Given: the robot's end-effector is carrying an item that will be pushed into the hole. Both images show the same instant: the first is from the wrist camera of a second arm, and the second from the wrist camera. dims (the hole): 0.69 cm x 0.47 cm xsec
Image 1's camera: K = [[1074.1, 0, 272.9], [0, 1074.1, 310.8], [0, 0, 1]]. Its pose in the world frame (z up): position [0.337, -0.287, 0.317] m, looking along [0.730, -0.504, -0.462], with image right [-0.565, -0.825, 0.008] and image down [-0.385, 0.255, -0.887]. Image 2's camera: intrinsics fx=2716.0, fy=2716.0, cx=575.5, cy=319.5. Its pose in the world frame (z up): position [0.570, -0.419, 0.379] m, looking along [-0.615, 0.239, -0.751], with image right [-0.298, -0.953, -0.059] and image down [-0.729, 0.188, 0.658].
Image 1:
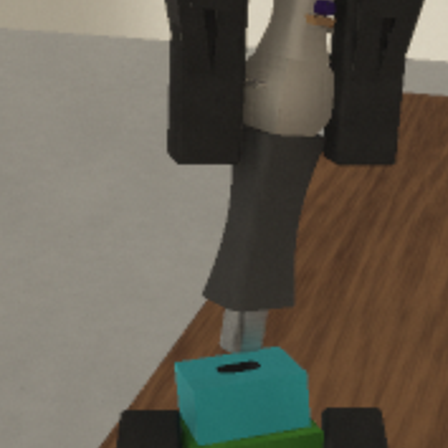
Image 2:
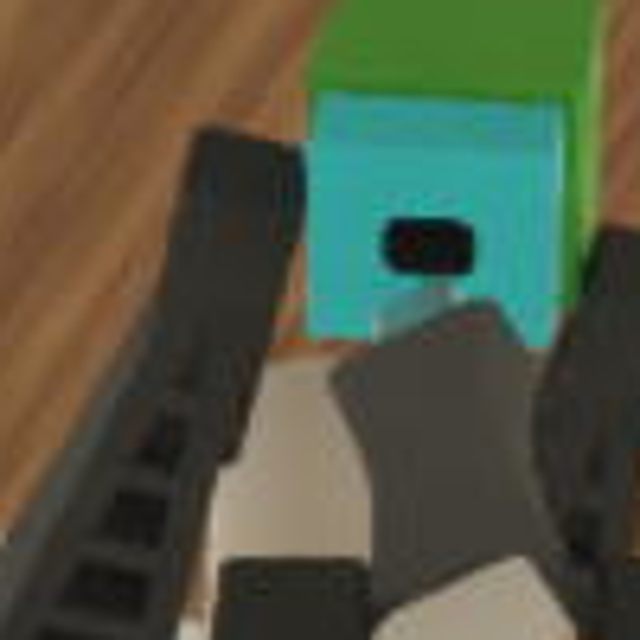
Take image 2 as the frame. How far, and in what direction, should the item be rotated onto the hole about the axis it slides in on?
27 degrees clockwise
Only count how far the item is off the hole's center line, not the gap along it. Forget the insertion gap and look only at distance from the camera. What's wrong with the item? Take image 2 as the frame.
Too far from the camera.
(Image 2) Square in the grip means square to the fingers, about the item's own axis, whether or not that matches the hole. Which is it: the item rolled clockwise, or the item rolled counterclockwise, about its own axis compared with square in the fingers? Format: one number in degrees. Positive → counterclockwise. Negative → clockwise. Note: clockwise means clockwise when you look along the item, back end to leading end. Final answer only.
27
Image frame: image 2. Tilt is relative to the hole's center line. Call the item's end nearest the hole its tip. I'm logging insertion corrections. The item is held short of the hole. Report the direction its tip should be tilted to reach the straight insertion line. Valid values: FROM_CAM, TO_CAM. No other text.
FROM_CAM
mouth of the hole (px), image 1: (238, 367)
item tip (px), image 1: (240, 347)
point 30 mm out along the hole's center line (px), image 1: (221, 174)
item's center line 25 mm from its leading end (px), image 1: (269, 186)
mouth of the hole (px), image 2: (428, 247)
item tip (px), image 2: (419, 314)
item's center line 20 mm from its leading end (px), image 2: (453, 487)
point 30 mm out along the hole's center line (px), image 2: (368, 463)
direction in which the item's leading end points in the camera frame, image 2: [-0.16, -0.55, 0.82]
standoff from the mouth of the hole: 4 mm
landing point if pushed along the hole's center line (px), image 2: (426, 287)
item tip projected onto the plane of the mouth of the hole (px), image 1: (242, 373)
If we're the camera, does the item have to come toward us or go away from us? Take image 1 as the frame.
away from us
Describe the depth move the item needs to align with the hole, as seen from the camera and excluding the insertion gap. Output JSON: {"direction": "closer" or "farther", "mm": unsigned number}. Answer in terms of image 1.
{"direction": "farther", "mm": 3}
